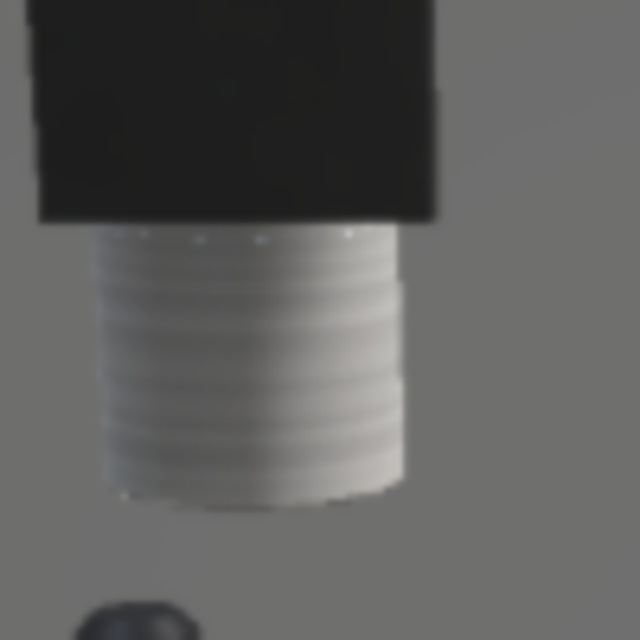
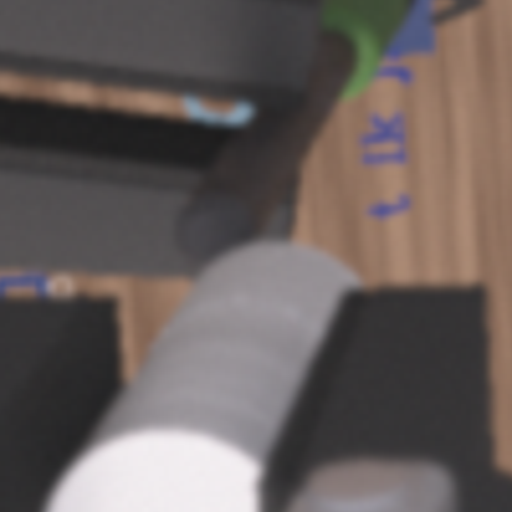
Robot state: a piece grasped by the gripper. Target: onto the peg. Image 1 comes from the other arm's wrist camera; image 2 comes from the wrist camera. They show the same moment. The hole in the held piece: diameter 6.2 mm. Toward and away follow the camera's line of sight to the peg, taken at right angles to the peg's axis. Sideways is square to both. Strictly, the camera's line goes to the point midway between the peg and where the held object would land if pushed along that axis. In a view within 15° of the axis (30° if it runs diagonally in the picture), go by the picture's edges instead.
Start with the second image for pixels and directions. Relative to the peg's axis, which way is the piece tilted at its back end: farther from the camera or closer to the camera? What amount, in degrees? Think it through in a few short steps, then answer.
If it were straight, the piece would be seen about 21° from end-on
It's seen about 22° from end-on
Its back end leans 22 - 21 = 1° farther from the camera, so its leading end points closer to the camera
Answer: Farther, 1°
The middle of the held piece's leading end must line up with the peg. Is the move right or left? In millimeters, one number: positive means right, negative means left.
-7.5
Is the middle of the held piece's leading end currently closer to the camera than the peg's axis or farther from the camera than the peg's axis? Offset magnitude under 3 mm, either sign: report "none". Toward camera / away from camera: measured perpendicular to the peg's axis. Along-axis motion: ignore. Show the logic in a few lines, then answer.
The second image: leading end at (281, 338), peg at (212, 236)
The first image: leading end at (257, 480), peg at (134, 610)
Let g be the gap along the axis, d the offset away from the second image's camera, and s the offset to the right in the second image
s ≈ 7.5 mm
In the second image it looks 3.4 mm out along the axis: 0.33 g + 0.94 d - 0.06 s = 3.4
In the first image it looks 5.8 mm out along the axis: 0.97 g - 0.13 d + 0.19 s = 5.8
Solving: g = 4.8 mm, d = 2.4 mm
Answer: none
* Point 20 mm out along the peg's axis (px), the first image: (100, 170)
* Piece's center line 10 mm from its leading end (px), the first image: (247, 269)
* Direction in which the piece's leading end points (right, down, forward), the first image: [-0.01, 0.95, 0.30]
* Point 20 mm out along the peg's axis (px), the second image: (152, 328)
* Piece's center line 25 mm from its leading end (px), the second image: (205, 485)
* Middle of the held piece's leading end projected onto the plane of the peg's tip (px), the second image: (292, 315)
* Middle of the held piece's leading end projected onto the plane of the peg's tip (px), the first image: (264, 579)
